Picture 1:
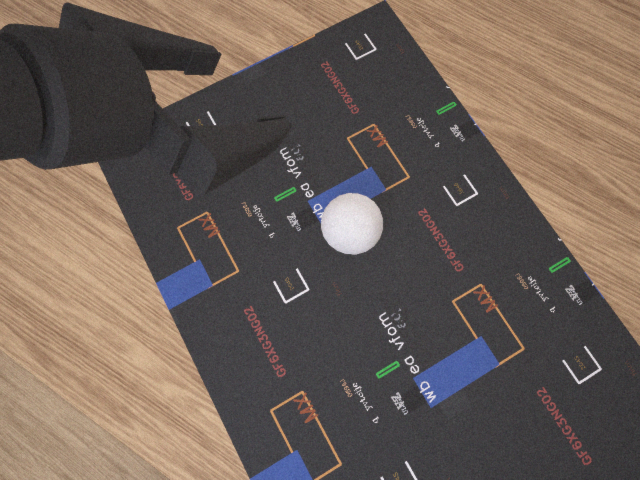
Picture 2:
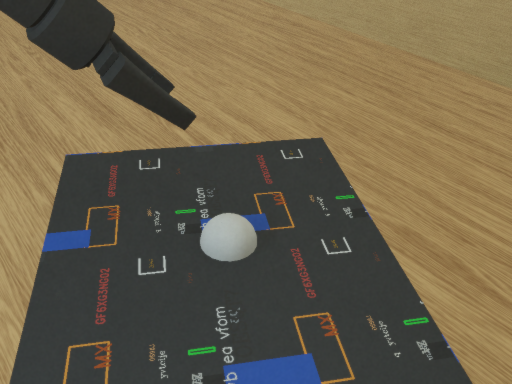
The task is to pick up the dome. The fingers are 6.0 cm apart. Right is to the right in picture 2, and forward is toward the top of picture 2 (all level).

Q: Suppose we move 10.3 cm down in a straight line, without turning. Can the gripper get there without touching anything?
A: No
